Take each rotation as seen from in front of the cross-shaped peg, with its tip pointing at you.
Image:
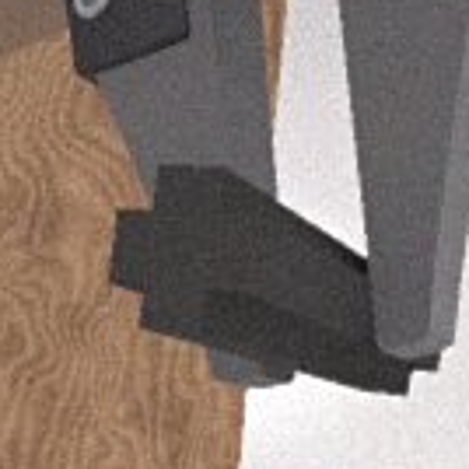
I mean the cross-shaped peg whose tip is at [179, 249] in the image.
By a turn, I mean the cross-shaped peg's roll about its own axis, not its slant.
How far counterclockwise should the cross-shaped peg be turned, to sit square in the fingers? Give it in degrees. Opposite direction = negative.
17

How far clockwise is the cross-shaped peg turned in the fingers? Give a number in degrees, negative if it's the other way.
17
